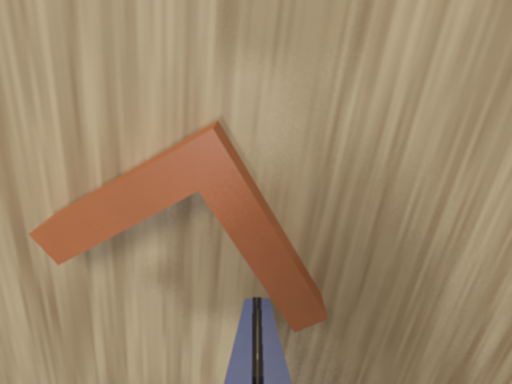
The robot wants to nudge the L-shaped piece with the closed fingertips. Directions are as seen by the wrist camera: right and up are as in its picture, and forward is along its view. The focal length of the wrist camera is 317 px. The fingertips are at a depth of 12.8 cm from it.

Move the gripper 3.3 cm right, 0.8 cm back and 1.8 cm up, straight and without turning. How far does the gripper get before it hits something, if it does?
About 0.3 cm
